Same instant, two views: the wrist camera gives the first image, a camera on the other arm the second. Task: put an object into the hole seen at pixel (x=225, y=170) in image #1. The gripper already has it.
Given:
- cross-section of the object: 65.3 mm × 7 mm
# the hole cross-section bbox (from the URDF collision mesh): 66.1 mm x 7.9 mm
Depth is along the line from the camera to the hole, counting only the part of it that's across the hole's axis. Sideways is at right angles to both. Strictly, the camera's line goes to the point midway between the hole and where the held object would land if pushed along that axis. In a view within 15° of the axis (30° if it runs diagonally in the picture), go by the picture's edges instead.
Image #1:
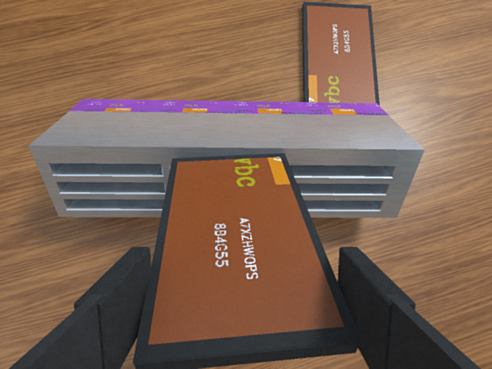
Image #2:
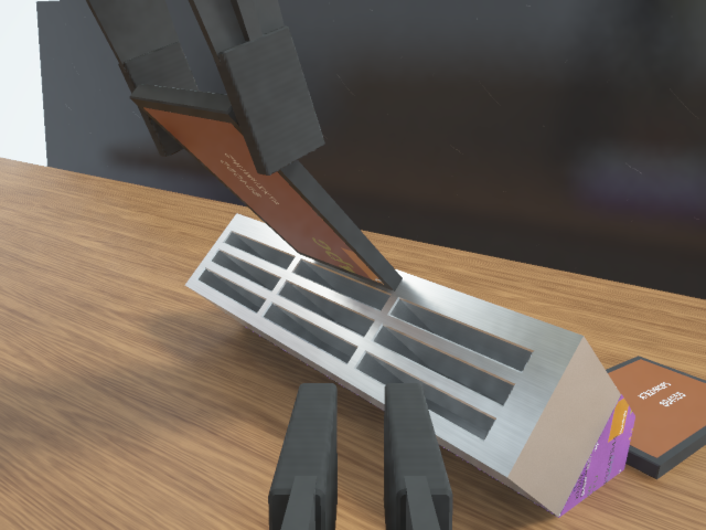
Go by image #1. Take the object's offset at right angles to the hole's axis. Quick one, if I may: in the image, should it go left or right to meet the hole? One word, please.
left
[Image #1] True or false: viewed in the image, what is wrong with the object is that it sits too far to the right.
True
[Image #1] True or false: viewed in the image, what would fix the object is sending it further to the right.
False
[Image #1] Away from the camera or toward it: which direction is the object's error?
Toward the camera.
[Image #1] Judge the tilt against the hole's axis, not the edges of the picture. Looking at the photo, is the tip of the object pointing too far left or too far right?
It's pointing too far left.
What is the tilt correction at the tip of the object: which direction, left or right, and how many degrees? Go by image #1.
Right, 4°
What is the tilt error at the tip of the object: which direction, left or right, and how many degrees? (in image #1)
Left, 4°
